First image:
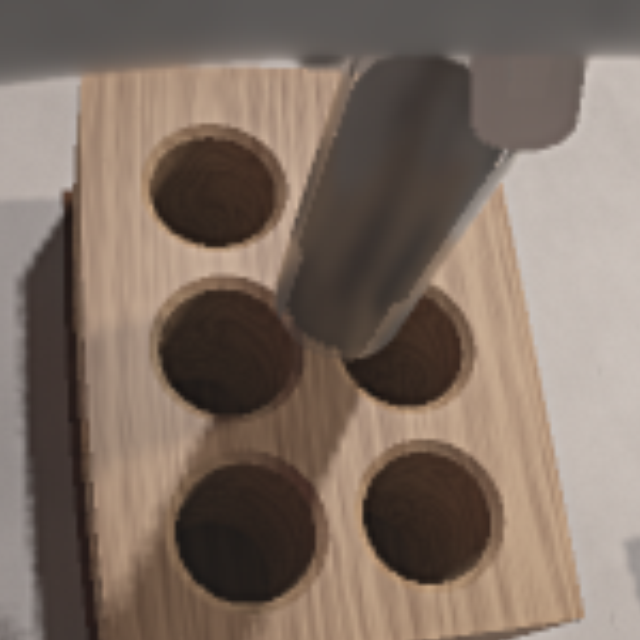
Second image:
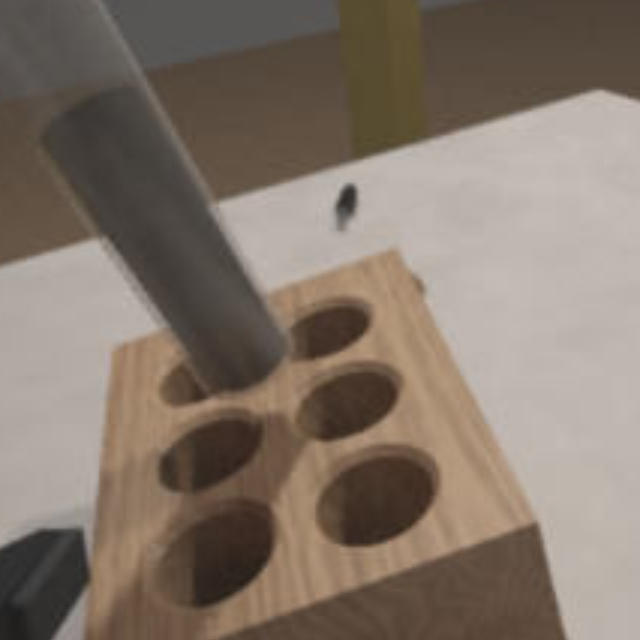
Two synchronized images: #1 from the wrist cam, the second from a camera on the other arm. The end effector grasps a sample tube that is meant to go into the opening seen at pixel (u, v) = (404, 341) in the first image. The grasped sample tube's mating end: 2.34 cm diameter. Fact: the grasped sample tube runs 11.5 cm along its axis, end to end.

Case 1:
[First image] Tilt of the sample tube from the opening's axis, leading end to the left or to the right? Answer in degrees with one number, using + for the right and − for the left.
5
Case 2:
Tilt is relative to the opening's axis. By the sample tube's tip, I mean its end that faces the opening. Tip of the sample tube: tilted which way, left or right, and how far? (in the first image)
5° to the right
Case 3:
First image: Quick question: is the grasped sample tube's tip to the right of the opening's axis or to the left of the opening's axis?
Left
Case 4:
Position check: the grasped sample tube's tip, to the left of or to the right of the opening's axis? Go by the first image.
Left
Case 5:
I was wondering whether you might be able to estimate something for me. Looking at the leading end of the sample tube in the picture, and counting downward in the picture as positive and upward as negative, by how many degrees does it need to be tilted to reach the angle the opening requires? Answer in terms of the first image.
+5°
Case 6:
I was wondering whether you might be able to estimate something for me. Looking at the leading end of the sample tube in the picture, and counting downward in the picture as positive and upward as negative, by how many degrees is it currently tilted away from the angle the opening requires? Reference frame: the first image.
-5°
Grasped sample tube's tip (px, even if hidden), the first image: [339, 298]
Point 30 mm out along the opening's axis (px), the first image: [459, 275]
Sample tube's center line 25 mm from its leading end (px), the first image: [366, 242]
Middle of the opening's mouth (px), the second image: [343, 398]
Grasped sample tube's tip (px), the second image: [250, 365]
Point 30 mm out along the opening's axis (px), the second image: [301, 293]
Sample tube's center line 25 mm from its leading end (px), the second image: [196, 280]
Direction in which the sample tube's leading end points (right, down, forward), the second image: [0.33, 0.67, 0.66]
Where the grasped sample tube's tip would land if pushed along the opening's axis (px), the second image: [274, 417]
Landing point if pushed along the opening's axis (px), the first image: [318, 333]
